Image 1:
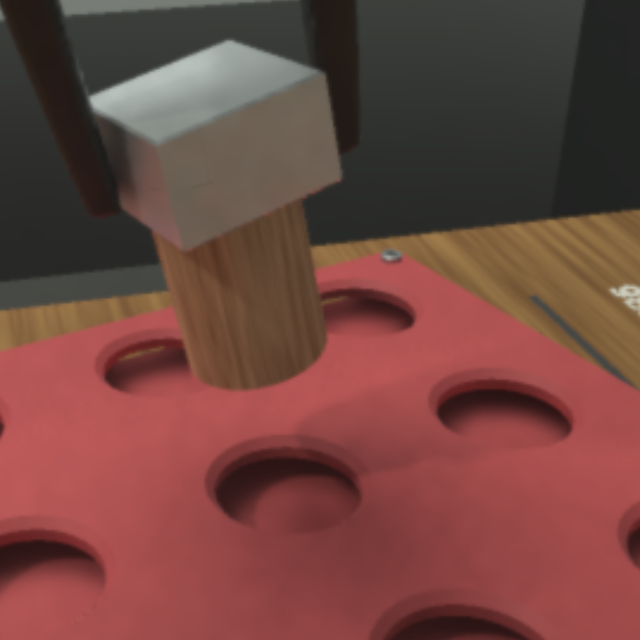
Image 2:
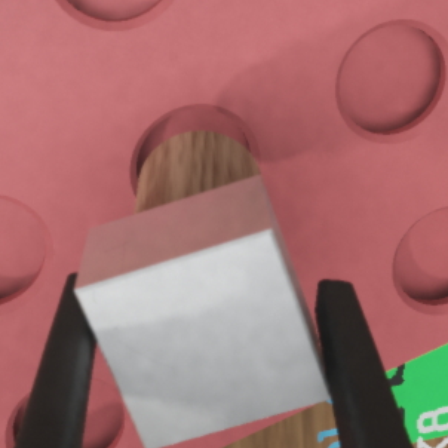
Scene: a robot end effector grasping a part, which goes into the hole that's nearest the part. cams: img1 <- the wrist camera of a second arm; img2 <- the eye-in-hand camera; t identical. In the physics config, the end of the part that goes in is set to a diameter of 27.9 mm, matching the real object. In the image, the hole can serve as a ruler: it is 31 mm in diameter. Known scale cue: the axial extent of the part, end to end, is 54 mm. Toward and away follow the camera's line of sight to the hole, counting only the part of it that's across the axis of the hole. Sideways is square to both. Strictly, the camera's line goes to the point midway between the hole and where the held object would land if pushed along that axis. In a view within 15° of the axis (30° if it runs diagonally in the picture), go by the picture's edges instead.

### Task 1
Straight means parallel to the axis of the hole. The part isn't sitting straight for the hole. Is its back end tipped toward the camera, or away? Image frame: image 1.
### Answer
Toward

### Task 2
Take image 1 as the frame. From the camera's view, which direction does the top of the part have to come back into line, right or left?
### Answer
Right

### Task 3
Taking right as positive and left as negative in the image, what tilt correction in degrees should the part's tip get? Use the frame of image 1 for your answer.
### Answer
-11°

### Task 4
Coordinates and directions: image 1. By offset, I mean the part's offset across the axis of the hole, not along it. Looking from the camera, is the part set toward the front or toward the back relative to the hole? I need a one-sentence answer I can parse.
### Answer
It is set toward the back.

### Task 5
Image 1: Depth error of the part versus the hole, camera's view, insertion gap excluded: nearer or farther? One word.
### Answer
farther

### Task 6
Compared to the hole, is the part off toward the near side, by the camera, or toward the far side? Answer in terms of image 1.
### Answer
Toward the far side, 6 mm.

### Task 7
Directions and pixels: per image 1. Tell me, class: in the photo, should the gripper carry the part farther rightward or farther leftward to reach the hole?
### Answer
It should carry it farther rightward.

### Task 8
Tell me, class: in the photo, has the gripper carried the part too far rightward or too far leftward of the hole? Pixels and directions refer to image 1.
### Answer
It has carried it too far leftward.

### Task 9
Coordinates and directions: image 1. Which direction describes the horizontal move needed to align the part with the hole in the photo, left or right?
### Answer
Right
